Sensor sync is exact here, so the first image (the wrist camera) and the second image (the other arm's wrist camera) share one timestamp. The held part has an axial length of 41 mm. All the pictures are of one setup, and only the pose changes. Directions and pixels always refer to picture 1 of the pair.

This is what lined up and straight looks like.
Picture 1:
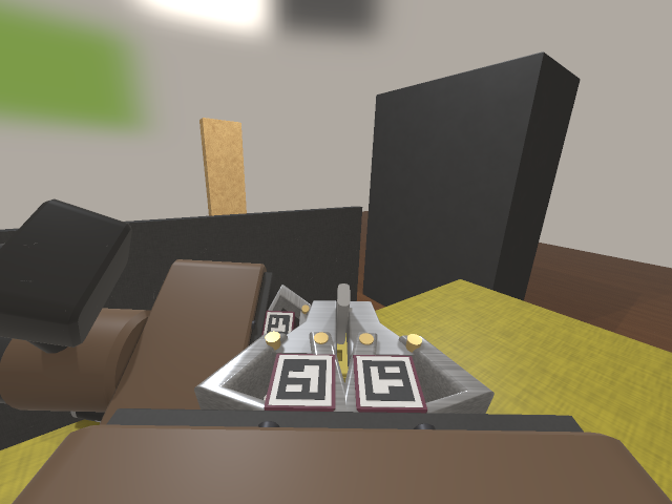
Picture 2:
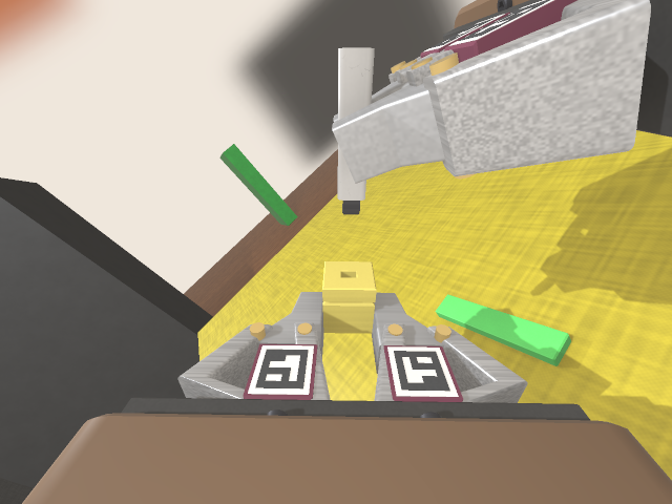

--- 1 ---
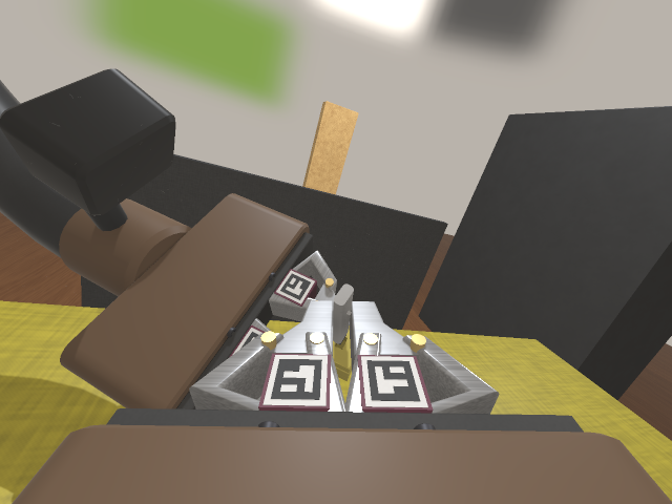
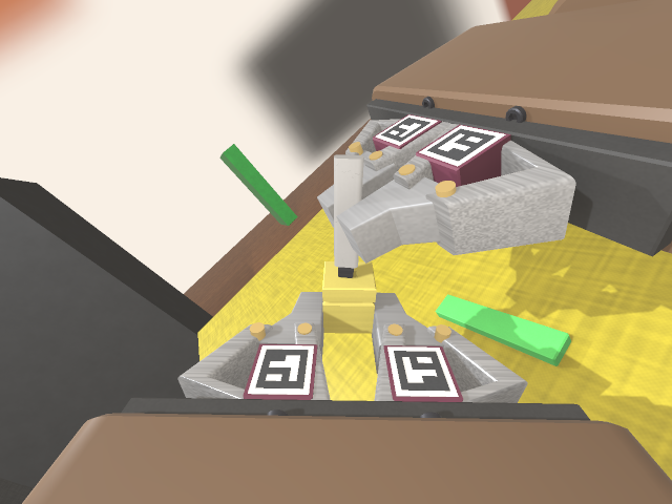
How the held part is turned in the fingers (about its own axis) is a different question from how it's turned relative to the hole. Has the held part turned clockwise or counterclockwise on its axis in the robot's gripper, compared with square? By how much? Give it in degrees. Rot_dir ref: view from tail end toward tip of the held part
clockwise, 32 degrees

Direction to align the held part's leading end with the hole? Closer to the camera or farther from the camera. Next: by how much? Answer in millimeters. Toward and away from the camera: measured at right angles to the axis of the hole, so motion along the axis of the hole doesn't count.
closer, 1.3 mm

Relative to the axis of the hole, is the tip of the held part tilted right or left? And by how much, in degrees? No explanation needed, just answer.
0 degrees

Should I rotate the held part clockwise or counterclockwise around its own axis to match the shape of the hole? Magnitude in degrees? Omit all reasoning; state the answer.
counterclockwise, 7 degrees
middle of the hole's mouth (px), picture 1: [341, 341]

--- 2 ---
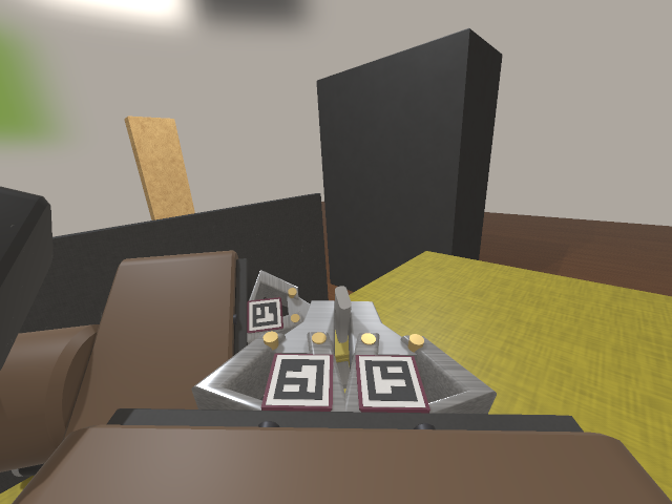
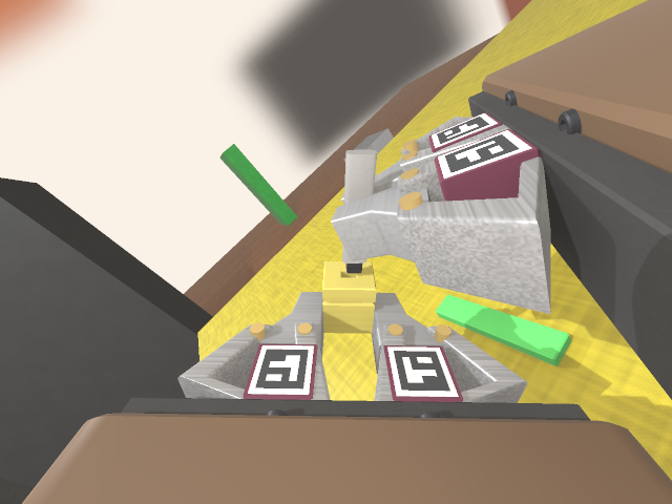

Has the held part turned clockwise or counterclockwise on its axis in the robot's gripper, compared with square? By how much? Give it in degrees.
counterclockwise, 16 degrees

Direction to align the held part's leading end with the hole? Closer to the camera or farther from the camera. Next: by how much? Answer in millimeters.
farther, 1.7 mm

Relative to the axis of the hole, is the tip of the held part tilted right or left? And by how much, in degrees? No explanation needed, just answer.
right, 2 degrees

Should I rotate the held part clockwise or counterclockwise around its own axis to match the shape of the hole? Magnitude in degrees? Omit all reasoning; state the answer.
clockwise, 5 degrees
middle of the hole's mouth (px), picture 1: [340, 334]

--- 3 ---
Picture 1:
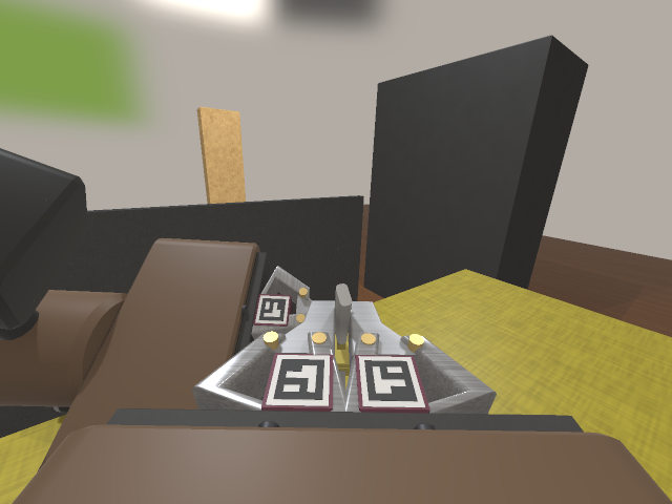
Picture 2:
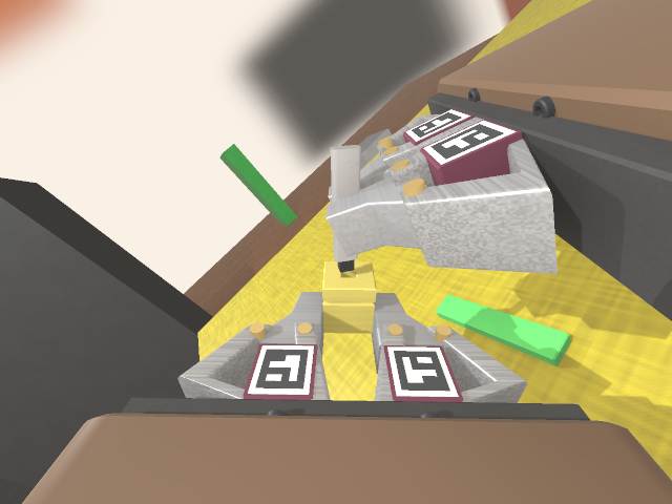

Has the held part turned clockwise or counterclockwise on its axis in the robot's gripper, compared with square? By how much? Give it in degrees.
counterclockwise, 15 degrees

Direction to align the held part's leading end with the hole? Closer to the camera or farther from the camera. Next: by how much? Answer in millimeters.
closer, 1.1 mm

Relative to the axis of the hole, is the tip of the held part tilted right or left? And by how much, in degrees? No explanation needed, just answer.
0 degrees

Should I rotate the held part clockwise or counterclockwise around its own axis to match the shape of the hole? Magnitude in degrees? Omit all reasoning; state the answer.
clockwise, 15 degrees
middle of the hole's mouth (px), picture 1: [341, 343]

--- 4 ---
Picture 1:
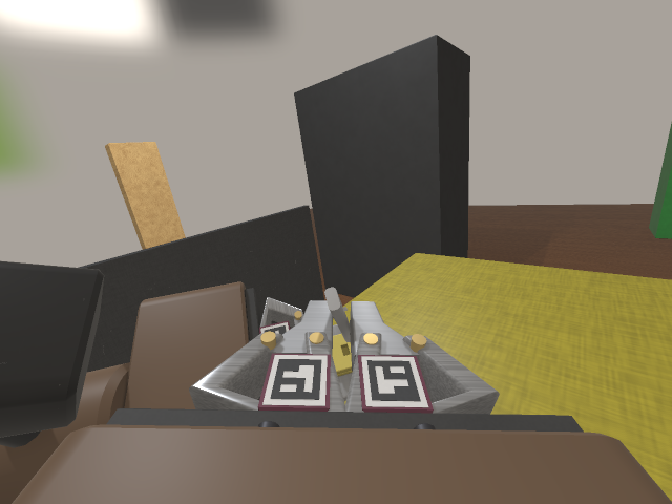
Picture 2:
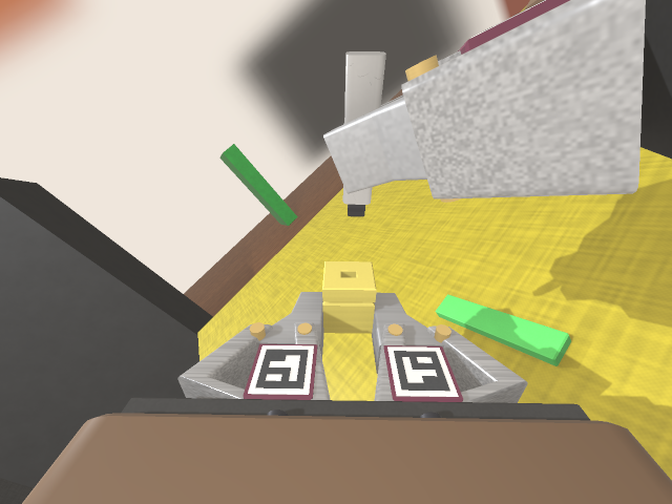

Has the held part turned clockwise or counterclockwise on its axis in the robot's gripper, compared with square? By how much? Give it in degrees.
counterclockwise, 15 degrees

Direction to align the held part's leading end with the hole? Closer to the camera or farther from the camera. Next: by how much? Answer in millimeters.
farther, 1.4 mm

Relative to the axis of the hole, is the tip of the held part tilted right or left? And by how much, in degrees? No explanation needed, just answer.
right, 10 degrees

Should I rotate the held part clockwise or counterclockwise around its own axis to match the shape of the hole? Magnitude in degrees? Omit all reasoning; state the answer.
counterclockwise, 1 degree
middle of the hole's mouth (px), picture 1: [345, 349]

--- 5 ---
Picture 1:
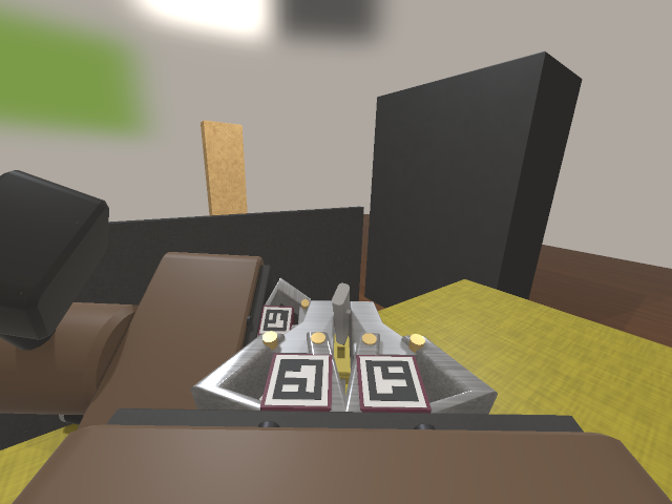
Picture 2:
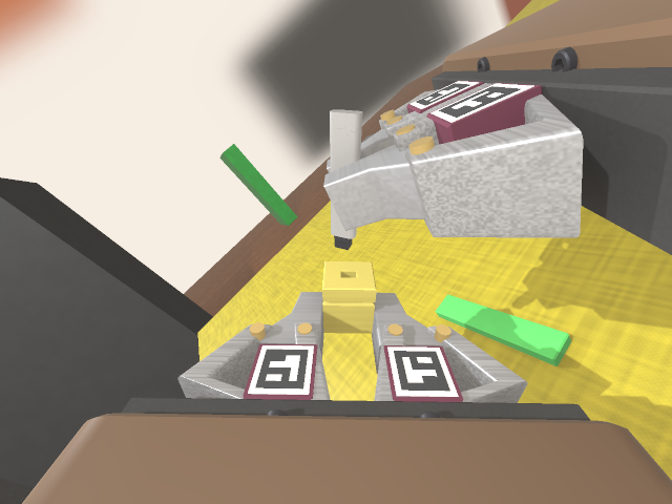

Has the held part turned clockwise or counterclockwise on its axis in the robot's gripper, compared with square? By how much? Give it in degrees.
clockwise, 21 degrees

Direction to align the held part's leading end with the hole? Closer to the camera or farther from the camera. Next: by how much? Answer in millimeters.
closer, 2.3 mm

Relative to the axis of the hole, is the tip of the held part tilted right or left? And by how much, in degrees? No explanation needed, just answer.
right, 3 degrees

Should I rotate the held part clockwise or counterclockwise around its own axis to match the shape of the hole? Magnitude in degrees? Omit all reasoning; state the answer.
counterclockwise, 21 degrees
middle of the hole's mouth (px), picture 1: [341, 352]
